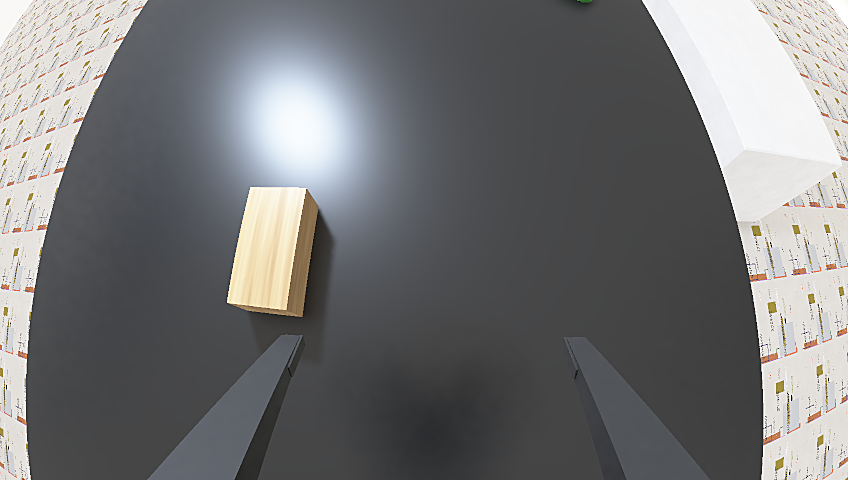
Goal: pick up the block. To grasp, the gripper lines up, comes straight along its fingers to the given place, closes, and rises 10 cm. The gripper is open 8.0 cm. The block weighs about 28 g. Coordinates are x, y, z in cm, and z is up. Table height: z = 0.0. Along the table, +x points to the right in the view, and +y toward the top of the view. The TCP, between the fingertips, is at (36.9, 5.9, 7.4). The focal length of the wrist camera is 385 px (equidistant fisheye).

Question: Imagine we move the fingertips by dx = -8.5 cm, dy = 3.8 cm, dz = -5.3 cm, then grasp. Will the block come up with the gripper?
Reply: Yes.
